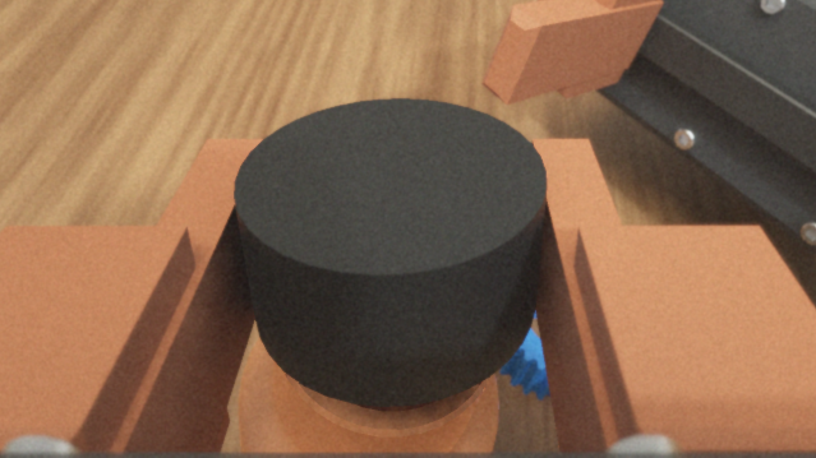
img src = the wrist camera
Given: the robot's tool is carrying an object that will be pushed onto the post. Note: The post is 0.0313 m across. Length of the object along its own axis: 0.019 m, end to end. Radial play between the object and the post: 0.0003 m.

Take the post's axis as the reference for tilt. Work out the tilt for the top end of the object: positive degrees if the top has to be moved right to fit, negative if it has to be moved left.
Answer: +12°

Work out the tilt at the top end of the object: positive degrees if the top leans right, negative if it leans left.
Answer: -12°

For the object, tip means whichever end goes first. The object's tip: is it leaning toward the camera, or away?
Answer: toward

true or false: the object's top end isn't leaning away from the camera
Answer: false
